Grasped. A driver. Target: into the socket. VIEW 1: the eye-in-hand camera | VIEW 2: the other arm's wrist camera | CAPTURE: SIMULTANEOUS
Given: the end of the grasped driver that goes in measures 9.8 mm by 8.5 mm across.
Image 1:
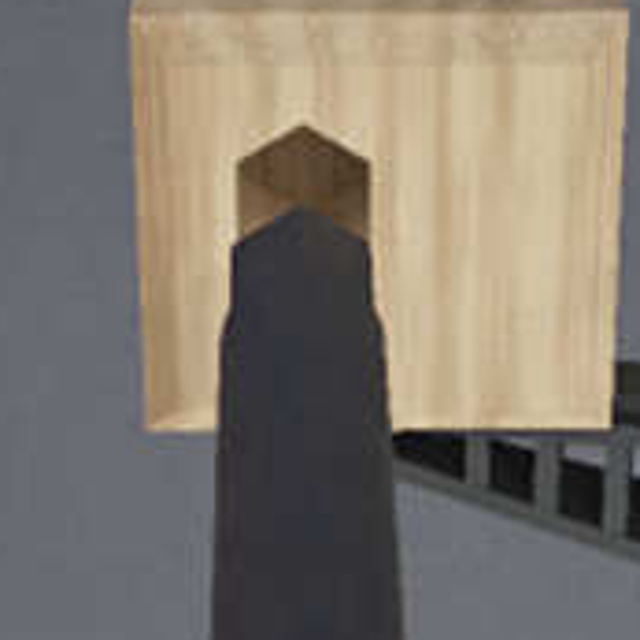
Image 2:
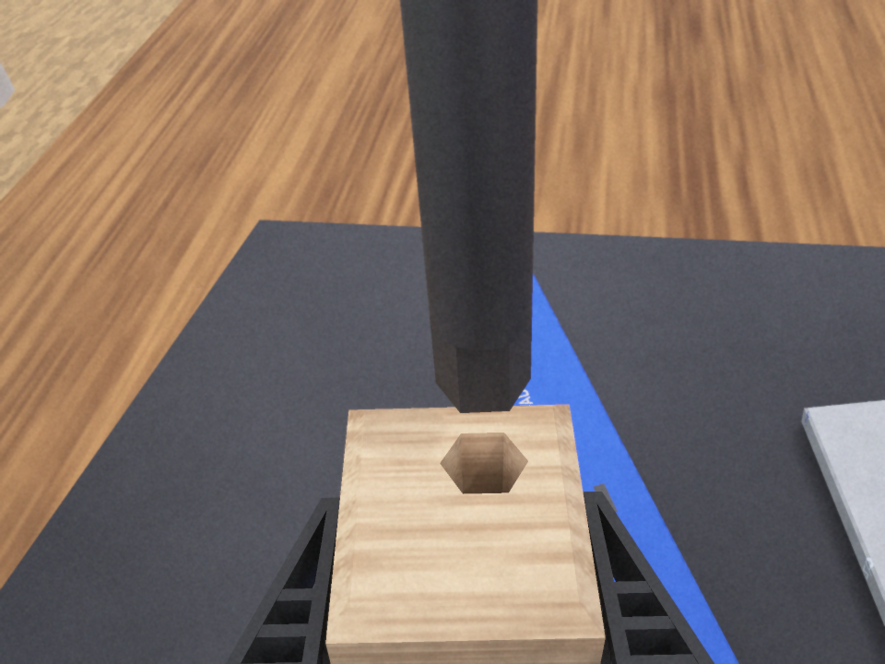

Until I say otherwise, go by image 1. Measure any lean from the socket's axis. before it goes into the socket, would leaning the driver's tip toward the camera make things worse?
yes
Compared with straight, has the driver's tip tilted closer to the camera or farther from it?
Closer to the camera.
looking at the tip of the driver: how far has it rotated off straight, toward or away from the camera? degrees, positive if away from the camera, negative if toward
-1.5°
